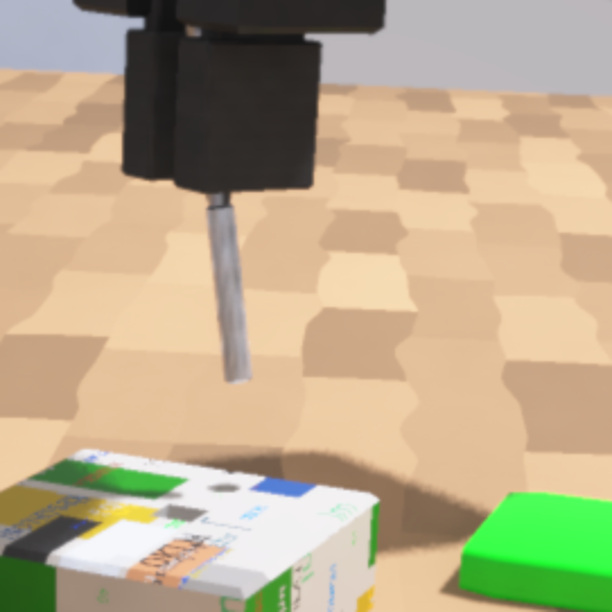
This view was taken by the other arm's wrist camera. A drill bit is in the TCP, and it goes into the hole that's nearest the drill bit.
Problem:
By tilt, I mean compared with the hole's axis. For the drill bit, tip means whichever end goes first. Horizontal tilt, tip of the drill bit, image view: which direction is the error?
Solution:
Right

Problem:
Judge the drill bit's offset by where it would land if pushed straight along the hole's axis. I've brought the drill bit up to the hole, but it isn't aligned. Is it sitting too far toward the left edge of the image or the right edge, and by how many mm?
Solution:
The right edge, 1.9 mm

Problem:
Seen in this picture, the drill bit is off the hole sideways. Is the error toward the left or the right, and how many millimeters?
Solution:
Toward the right, 1.9 mm

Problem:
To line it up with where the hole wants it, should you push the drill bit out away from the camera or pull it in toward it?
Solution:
Push out

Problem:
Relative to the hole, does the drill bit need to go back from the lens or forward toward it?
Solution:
Back from the lens, 3.2 mm.

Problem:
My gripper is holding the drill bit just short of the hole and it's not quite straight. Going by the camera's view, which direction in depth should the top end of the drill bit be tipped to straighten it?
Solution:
Toward the camera

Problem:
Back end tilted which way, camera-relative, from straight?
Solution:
Away from the camera.

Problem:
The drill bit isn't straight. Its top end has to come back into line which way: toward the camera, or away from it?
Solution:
toward
